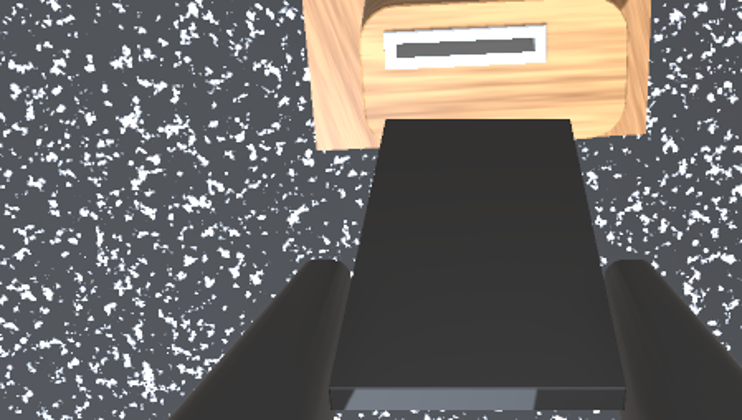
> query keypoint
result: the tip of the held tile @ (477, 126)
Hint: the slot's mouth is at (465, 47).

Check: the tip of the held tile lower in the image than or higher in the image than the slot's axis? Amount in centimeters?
higher, 0.2 cm
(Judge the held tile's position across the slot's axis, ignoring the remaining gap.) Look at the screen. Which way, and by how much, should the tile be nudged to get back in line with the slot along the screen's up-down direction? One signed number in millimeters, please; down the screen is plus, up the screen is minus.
+2 mm
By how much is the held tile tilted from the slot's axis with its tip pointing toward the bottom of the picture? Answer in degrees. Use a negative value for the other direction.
-4
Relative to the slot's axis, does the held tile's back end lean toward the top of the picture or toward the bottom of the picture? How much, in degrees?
down, 4°
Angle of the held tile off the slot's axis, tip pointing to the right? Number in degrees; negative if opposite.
4
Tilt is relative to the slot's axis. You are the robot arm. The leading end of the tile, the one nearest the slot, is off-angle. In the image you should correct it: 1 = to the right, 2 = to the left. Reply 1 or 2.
2
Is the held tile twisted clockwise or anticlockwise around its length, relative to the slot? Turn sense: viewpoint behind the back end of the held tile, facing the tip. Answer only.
clockwise
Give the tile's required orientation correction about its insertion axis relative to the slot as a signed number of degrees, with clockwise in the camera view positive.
-2°
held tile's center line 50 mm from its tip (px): (477, 240)
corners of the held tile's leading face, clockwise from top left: (385, 118), (570, 118), (569, 135), (386, 135)
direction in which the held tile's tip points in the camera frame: [0.00, -0.48, 0.88]
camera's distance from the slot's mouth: 29.2 cm
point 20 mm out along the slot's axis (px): (470, 66)
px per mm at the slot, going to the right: 3.7
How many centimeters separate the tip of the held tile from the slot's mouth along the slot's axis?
Hard to tell from nearly end-on: probably 6.8 to 9.8 cm. A look from the side would help.
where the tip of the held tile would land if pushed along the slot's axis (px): (457, 40)
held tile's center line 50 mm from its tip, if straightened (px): (499, 220)
